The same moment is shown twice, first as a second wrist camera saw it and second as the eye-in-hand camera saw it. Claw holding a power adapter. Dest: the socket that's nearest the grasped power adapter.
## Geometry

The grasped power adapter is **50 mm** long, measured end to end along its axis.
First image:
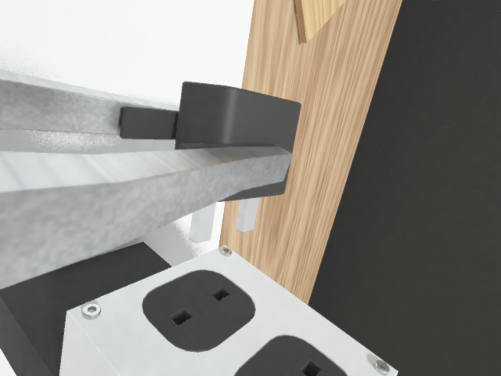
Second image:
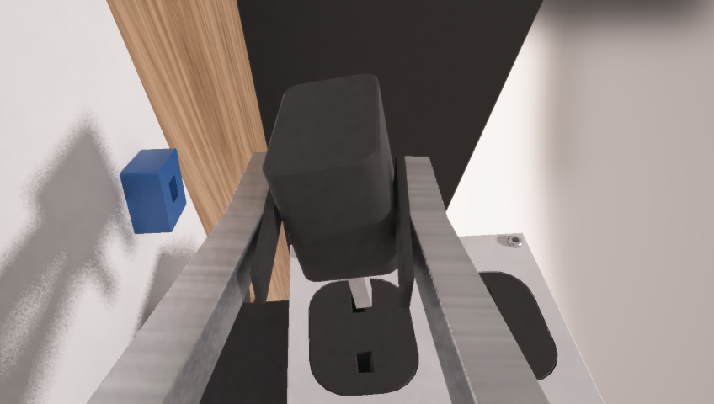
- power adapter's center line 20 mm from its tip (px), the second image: (351, 216)
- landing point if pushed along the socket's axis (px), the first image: (202, 304)

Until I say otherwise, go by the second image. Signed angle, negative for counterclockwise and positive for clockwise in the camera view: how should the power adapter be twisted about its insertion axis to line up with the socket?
-6.2°

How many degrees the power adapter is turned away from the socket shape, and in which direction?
6.2° clockwise
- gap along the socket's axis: 33 mm
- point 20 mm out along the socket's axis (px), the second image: (363, 294)
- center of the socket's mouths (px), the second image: (361, 330)

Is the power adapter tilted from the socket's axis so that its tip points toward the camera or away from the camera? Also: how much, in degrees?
toward, 1.7 degrees
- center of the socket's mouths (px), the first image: (202, 304)
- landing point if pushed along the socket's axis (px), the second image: (361, 331)
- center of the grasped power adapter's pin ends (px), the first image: (223, 235)
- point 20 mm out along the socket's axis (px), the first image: (214, 263)
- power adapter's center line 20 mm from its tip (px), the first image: (231, 181)
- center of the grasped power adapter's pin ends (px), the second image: (364, 267)

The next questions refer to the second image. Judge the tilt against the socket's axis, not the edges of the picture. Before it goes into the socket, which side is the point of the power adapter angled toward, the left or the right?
It's angled toward the right.

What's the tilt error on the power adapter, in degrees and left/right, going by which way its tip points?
11.8° right
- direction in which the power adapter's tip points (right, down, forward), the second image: [0.18, 0.75, 0.64]

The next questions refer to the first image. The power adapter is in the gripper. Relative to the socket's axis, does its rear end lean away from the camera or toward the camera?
away
